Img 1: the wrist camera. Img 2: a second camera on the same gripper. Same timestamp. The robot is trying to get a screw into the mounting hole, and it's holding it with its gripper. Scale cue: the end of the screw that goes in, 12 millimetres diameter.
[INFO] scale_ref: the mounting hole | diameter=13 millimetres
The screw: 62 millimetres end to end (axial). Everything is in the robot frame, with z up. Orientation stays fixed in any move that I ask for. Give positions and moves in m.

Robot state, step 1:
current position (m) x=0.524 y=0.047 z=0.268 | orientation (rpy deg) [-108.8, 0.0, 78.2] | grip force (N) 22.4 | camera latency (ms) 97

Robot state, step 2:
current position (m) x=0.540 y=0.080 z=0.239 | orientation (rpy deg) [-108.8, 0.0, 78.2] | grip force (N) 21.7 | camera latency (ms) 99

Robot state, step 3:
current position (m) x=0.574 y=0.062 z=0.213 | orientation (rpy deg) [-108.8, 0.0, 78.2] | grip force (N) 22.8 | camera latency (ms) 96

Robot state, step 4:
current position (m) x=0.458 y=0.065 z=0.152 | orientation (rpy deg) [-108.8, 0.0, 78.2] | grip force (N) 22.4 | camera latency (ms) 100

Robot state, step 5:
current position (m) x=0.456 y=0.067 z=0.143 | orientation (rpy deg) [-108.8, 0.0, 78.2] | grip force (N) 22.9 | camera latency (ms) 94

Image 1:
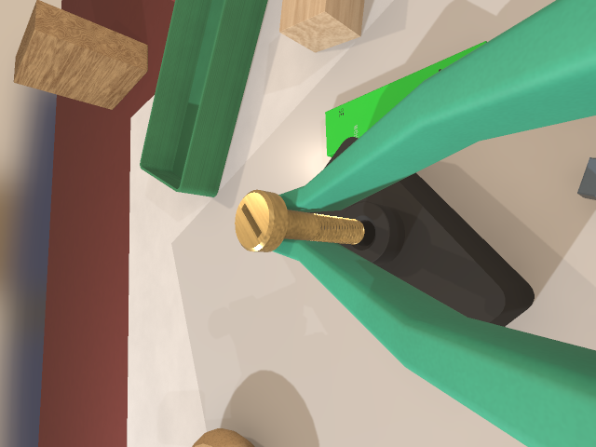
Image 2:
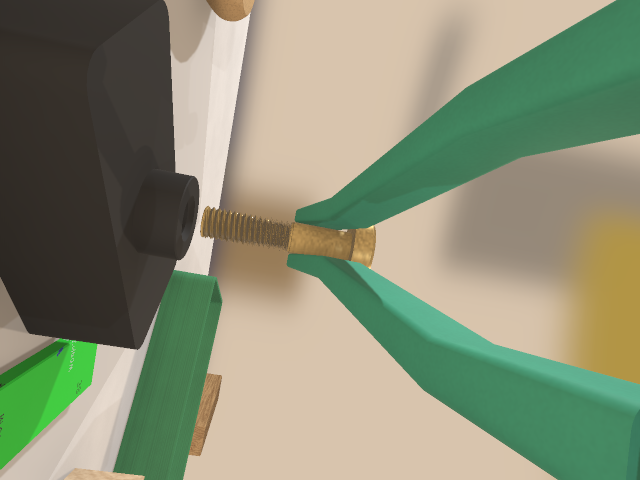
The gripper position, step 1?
x=0.524 y=0.047 z=0.268
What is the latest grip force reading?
22.9 N
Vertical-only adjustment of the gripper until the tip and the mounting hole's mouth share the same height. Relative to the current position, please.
x=0.000 y=0.000 z=-0.006
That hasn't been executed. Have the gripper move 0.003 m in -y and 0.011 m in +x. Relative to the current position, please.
x=0.011 y=-0.003 z=0.000
